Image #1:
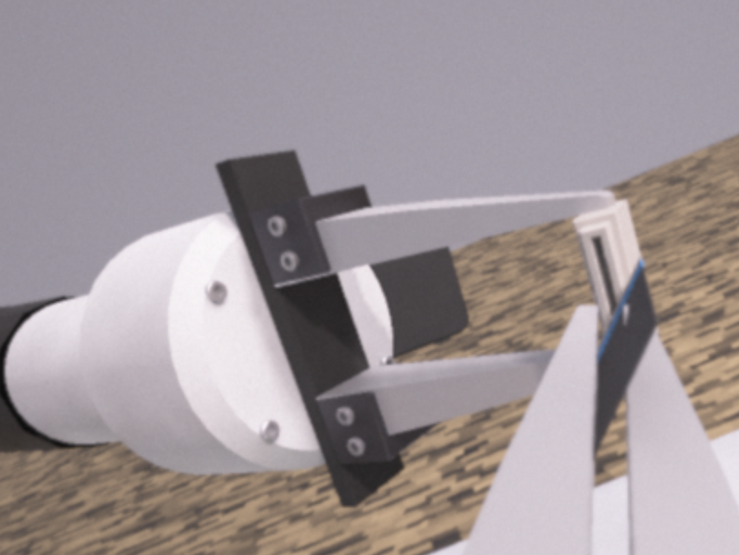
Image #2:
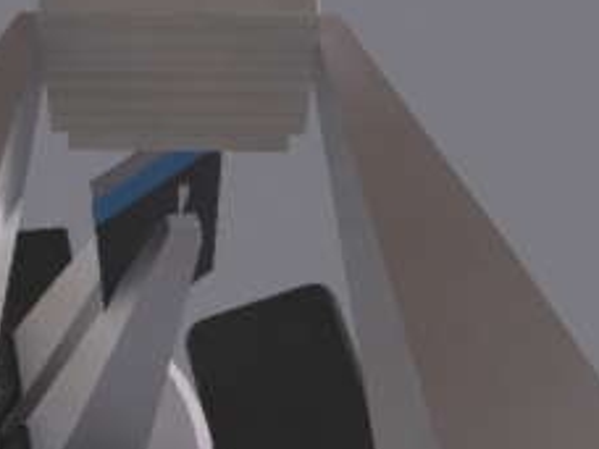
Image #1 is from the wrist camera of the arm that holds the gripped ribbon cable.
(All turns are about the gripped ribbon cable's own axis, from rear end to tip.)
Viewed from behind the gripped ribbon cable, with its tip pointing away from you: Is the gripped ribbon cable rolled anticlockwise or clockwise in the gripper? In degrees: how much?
clockwise, 23.8°
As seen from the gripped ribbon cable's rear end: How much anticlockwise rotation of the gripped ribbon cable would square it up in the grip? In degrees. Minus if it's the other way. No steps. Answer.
23.8
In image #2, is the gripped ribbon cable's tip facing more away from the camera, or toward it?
toward
